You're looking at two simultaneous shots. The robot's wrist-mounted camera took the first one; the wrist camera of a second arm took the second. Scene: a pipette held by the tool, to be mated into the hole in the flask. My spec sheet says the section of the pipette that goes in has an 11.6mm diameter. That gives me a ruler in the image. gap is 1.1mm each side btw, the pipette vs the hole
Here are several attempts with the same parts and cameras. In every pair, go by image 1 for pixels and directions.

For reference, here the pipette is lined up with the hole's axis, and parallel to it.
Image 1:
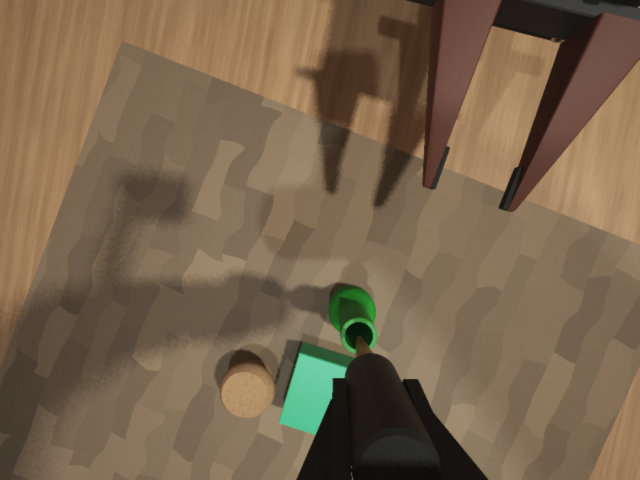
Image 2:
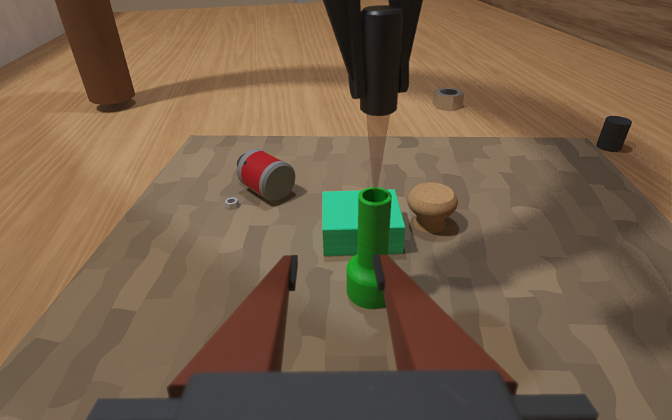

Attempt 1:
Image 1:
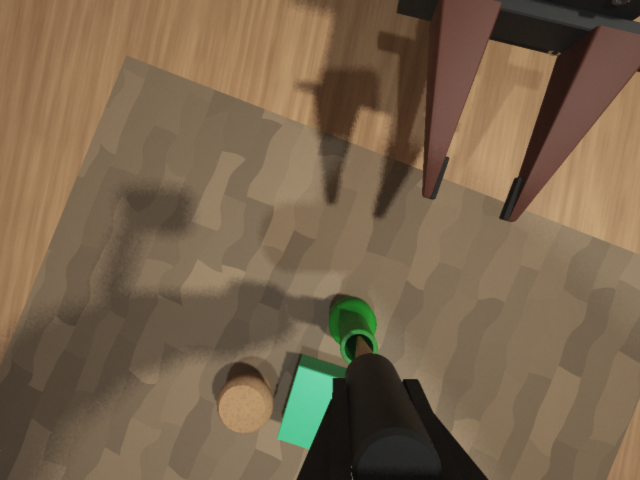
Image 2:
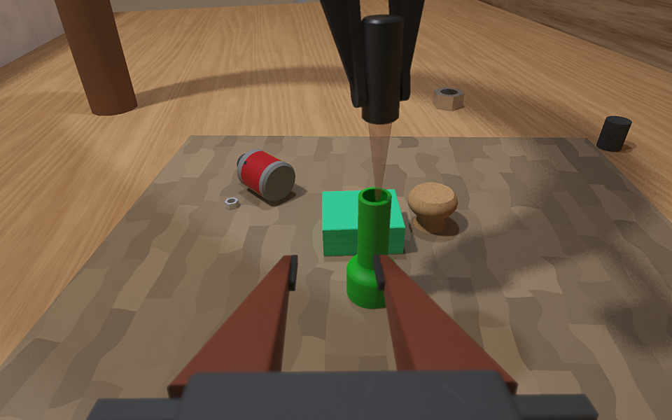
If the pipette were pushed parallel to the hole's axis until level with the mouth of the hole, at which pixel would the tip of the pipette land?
[359, 337]
